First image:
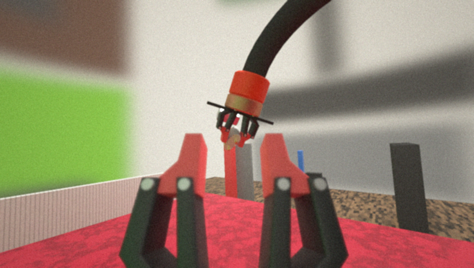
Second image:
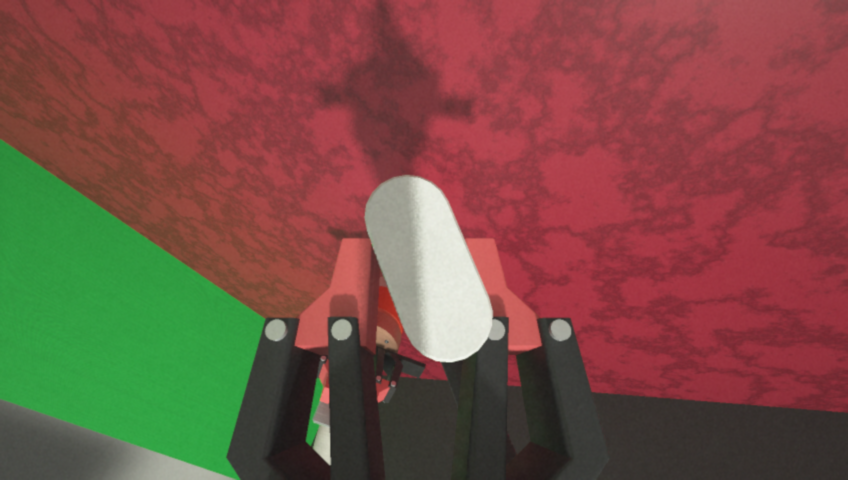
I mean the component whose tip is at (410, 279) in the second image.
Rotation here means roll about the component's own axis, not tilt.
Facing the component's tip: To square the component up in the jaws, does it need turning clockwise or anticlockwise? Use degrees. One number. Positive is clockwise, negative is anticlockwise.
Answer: -21.7
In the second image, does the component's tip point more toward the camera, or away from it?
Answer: away
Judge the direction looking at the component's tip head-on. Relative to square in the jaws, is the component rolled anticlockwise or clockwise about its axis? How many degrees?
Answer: clockwise, 21.7°
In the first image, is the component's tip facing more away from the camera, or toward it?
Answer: toward
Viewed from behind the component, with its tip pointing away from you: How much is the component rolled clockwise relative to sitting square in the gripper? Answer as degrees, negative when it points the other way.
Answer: -21.7
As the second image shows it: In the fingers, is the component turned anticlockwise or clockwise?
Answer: anticlockwise
